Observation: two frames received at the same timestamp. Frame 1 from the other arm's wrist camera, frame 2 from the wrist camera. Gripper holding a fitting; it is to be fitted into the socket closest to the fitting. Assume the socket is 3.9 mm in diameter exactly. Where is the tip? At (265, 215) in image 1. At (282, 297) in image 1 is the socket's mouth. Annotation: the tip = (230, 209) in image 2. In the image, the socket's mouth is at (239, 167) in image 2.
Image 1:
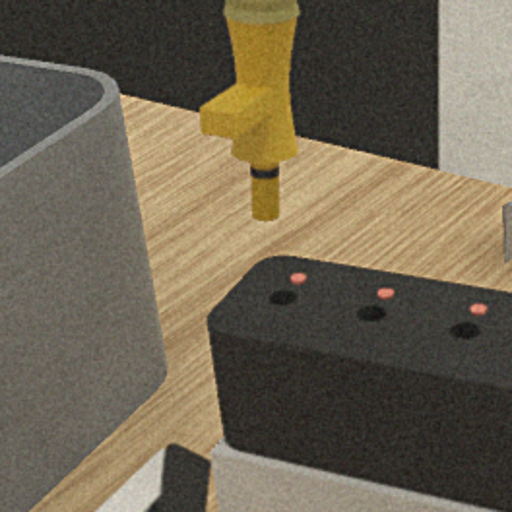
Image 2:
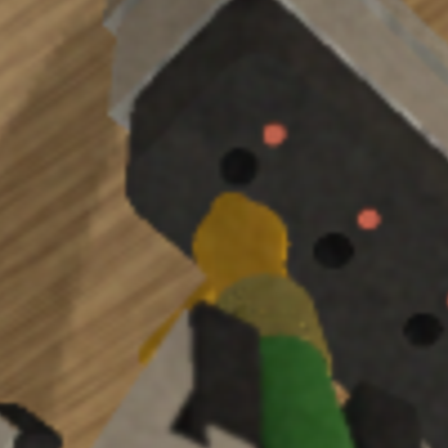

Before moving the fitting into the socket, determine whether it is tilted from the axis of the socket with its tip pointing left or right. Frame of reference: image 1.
Left
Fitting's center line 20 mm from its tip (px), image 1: (262, 48)
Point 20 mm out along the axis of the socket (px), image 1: (268, 150)
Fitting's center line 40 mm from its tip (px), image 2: (288, 420)
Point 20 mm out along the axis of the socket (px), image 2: (243, 256)
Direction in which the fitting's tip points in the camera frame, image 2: [-0.12, -0.48, 0.87]
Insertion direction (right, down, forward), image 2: [-0.03, -0.51, 0.86]
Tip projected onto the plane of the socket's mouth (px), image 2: (228, 161)
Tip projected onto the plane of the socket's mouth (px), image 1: (274, 296)
